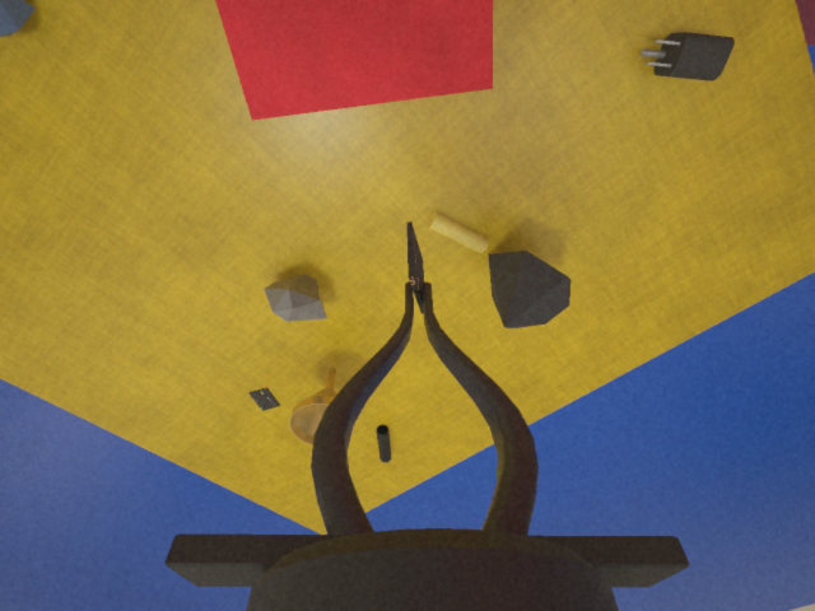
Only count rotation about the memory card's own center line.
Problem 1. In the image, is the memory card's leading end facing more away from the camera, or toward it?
Away

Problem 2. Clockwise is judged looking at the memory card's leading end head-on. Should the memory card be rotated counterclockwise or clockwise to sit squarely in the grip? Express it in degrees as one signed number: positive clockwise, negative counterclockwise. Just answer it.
-15.2

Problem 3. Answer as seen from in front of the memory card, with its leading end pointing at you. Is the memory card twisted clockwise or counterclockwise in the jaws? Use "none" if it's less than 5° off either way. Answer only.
Clockwise

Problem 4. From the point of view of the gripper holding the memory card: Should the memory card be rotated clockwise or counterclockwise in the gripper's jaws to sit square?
Clockwise
